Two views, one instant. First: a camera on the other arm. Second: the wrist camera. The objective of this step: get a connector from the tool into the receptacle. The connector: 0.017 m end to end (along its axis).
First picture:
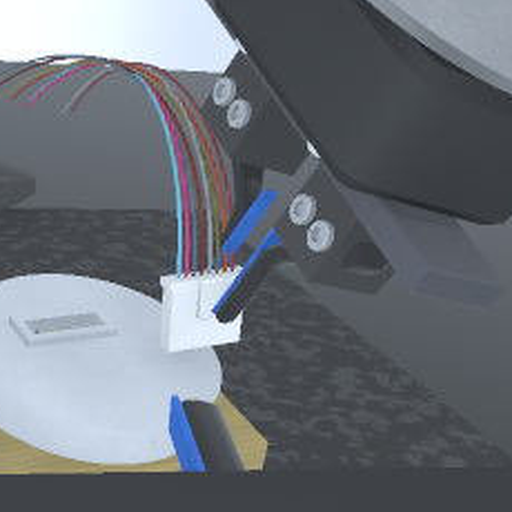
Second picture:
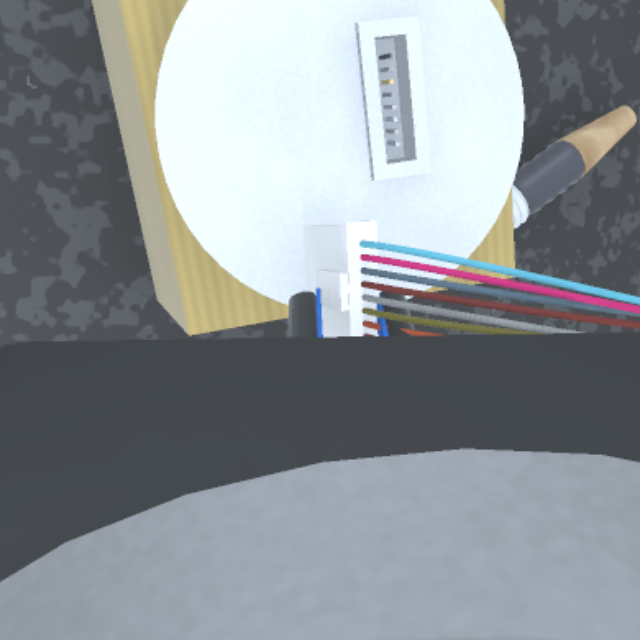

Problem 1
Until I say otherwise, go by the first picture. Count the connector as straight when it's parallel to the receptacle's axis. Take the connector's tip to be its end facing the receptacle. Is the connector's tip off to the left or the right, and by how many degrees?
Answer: The right, 12.8°
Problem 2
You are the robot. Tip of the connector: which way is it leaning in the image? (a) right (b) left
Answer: a
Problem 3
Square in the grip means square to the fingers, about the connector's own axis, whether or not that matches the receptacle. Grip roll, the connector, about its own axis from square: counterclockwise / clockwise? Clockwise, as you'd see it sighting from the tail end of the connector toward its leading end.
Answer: Counterclockwise
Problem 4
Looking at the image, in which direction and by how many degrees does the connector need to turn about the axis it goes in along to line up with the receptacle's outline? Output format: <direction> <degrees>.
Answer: counterclockwise 7.0
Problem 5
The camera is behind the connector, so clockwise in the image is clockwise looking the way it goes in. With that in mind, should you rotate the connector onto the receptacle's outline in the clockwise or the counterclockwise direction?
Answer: Rotate it in the counterclockwise direction.
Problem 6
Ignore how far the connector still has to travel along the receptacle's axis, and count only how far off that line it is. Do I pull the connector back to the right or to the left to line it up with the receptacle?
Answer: left
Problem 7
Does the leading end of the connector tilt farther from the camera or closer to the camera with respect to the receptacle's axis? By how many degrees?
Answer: Closer, 7.3°
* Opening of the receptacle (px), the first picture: (64, 322)
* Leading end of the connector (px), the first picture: (199, 344)
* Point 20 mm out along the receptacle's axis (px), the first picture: (83, 248)
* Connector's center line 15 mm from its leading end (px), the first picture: (204, 284)
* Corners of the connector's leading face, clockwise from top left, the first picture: (159, 346), (229, 334), (239, 341), (168, 353)
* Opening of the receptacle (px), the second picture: (396, 100)
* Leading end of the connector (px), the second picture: (317, 281)
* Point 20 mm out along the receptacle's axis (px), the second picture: (436, 98)
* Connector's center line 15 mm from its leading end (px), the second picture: (356, 289)
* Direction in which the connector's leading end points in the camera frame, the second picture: [-0.45, -0.18, 0.87]
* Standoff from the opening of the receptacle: 2.2 mm
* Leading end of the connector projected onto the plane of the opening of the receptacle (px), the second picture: (315, 278)
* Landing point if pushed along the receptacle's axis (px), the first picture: (197, 351)
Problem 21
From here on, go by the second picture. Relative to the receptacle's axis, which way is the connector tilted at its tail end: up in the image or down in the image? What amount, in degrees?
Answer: Up, 6.6°
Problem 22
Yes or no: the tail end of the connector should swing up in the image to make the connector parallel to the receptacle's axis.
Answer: No
